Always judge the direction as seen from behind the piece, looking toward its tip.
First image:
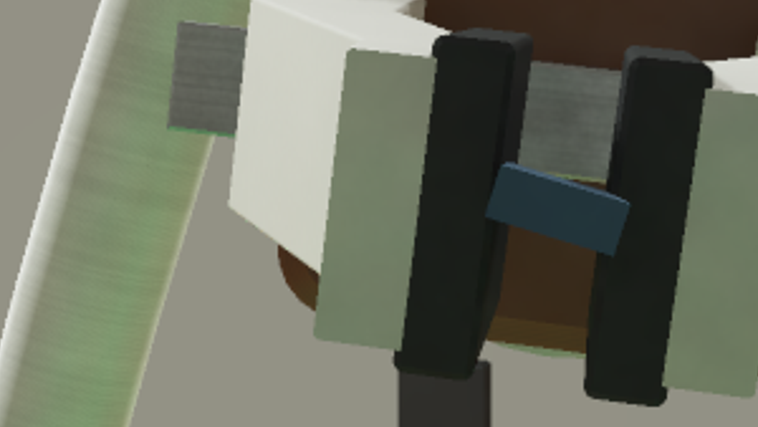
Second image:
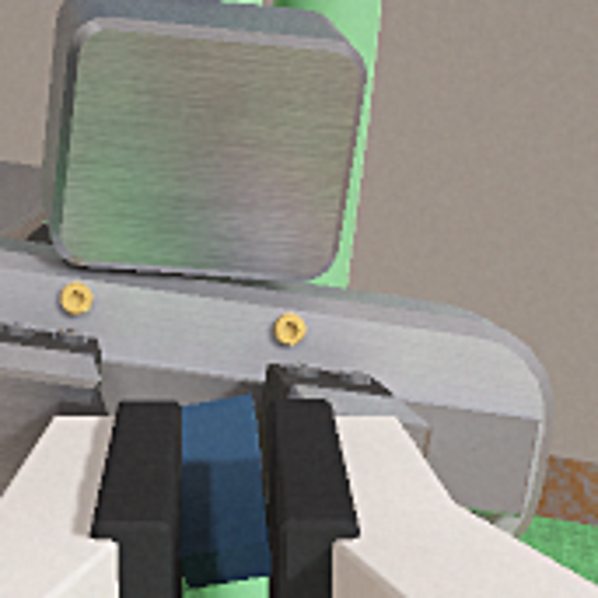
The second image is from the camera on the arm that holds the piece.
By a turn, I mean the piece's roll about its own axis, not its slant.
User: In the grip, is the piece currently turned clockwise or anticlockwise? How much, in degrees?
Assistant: Anticlockwise, 10 degrees

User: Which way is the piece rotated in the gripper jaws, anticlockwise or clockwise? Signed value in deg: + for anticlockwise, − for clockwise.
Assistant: +10
